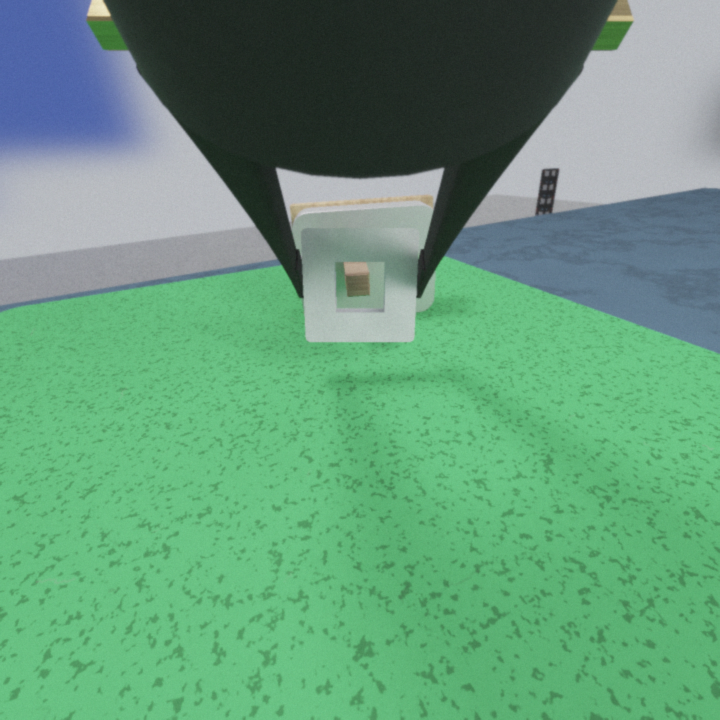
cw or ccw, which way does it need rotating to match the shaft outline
ccw
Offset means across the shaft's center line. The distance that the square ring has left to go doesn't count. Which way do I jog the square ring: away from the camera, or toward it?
away
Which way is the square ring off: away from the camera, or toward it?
toward
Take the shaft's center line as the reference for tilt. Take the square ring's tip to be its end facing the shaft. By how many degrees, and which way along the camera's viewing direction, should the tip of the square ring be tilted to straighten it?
10° toward the camera
